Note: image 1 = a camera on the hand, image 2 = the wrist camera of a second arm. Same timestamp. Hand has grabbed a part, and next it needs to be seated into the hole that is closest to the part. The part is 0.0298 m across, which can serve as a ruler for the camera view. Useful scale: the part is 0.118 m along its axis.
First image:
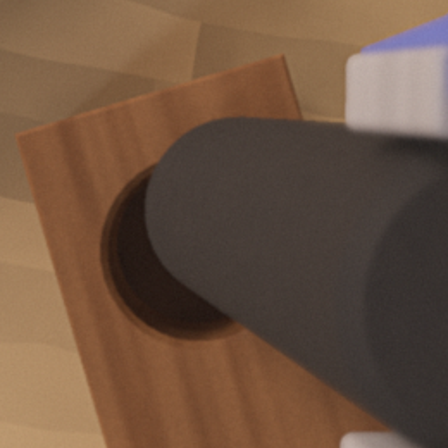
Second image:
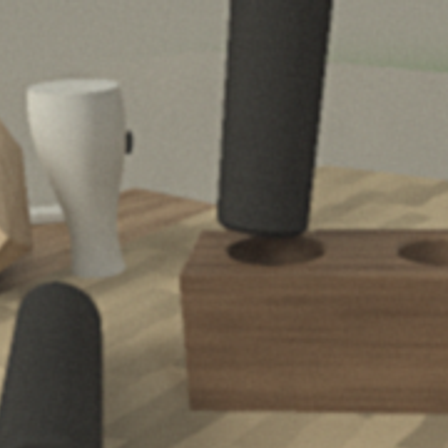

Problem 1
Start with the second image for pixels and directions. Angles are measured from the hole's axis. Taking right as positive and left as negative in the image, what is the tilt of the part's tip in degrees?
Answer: -7°
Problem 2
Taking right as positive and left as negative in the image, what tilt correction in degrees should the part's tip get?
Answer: 7°
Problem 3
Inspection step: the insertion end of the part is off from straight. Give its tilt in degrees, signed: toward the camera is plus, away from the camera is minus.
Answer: 8°
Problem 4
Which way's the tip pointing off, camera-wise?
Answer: Toward the camera.
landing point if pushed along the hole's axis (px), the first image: (233, 207)
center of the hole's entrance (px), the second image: (276, 249)
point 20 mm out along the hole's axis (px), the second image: (275, 182)
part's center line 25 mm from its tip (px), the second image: (269, 143)
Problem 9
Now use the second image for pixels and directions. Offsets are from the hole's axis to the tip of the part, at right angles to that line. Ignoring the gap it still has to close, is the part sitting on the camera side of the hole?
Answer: No
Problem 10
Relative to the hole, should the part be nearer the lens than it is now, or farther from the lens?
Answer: Nearer
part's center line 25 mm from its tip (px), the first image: (269, 220)
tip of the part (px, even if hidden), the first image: (234, 208)
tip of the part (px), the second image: (261, 230)
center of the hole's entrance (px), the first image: (198, 251)
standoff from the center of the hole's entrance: 4 mm
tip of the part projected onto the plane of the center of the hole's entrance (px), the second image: (262, 242)
